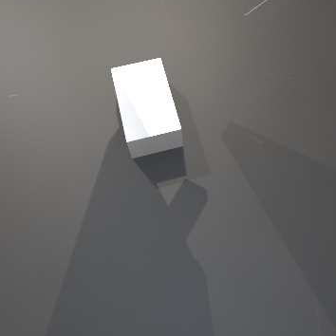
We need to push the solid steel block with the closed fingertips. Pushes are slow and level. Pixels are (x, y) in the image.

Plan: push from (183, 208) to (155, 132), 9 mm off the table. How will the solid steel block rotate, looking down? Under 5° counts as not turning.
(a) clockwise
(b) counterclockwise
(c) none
c

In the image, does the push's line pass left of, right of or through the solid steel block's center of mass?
Through it
